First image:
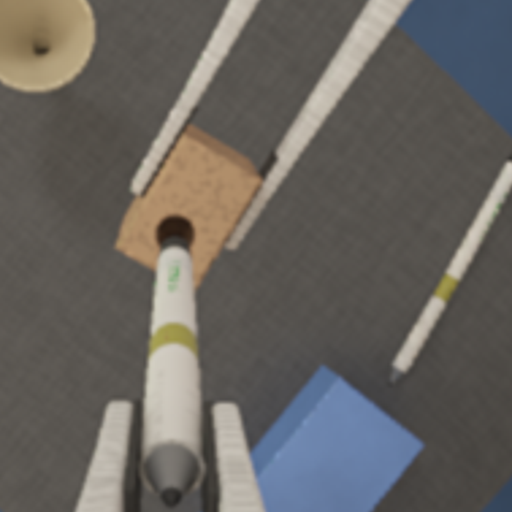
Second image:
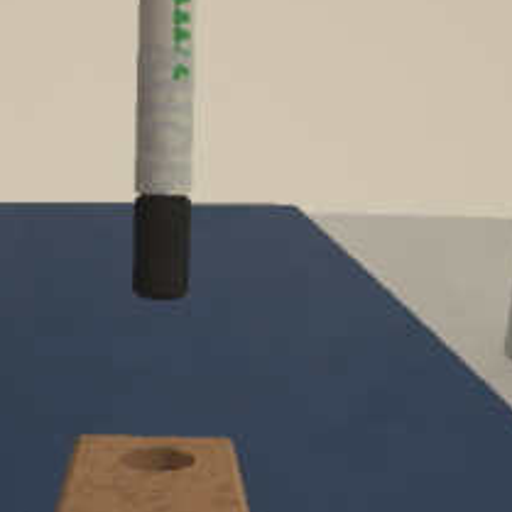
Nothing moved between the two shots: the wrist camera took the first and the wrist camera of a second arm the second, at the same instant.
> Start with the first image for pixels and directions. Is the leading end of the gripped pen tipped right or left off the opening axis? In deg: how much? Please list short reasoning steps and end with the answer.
Leading end at (175, 252)
50 mm back along its center line: (174, 302)
If it were straight, that would be at (174, 302)
The difference has a component of 0.0 px right
At about 5.23 px/mm, that's 0.0 / 5.23 = 0.0 mm
Its tail end leans asin(0.0 / 50) = 0° that way
Answer: 0 degrees
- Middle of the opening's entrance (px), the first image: (175, 234)
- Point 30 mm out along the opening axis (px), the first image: (175, 257)
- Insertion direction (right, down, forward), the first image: [0.00, -0.10, 0.99]
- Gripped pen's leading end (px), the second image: (160, 296)
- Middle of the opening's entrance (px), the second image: (156, 458)
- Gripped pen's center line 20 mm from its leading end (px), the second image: (164, 149)
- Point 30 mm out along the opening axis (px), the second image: (161, 246)
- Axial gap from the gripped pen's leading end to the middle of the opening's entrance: 23.1 mm
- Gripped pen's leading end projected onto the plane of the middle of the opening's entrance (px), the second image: (156, 458)
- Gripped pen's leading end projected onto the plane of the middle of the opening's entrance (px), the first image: (175, 234)

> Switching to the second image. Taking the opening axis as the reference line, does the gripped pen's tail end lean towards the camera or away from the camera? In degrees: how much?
0 degrees

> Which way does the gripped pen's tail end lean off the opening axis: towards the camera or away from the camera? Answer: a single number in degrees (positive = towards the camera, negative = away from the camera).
0
